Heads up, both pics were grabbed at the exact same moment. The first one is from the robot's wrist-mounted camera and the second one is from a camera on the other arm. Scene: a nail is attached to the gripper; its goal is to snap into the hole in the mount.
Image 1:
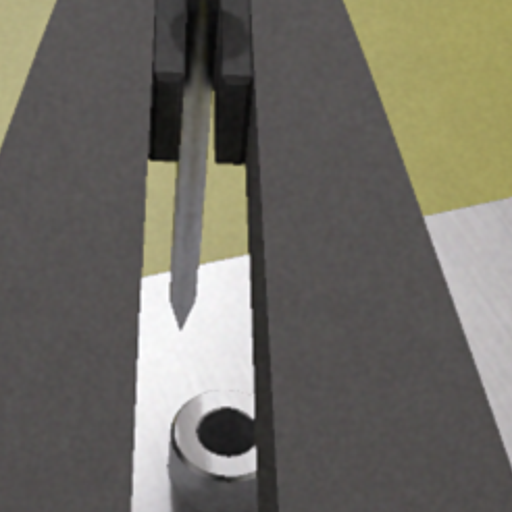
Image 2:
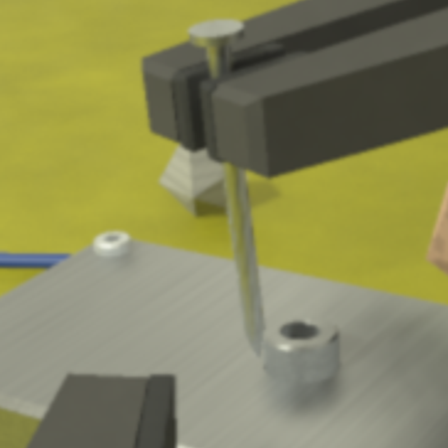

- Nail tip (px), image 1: (180, 330)
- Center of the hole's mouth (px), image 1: (227, 431)
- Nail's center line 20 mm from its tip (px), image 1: (192, 154)
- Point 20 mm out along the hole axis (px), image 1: (245, 268)
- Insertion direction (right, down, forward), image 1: [-0.06, 0.78, 0.62]
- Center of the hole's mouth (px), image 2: (300, 330)
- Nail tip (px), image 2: (258, 357)
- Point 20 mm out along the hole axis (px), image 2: (294, 179)
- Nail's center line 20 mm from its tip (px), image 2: (238, 203)
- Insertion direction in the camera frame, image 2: [0.03, 0.84, 0.54]
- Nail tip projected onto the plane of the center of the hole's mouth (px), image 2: (258, 367)
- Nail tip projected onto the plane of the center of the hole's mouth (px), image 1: (179, 340)
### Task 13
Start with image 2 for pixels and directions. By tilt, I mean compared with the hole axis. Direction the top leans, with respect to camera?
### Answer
Toward the camera.
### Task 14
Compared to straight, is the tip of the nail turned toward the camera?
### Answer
No
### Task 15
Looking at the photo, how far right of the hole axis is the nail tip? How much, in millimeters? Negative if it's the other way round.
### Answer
-5.4
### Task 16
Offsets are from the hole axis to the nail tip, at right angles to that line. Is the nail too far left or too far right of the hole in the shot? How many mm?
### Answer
Left, 5.4 mm
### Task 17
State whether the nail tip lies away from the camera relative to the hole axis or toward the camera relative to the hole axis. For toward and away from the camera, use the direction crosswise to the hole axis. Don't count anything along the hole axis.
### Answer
Toward
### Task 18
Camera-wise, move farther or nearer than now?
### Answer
Farther
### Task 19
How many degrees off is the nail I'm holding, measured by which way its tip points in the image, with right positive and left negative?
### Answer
3.2°
